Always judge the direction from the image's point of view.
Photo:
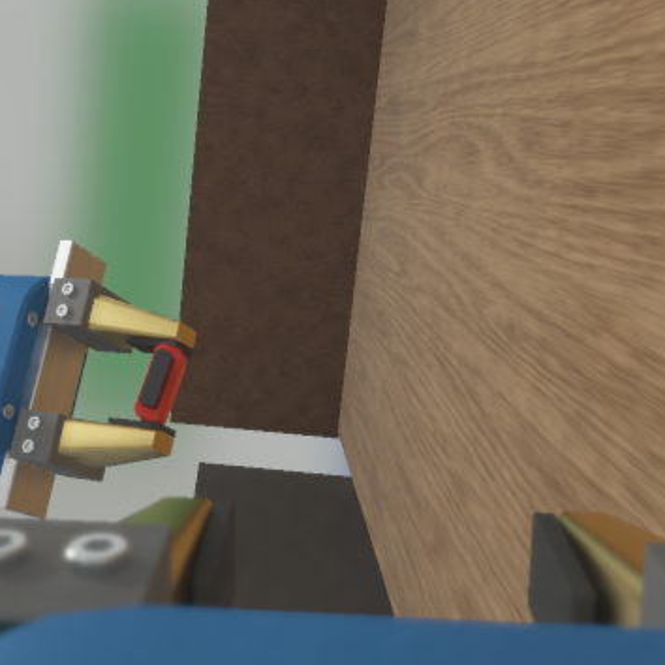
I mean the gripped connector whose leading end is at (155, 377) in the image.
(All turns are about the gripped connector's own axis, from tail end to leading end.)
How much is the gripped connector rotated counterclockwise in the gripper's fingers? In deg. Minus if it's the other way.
-7
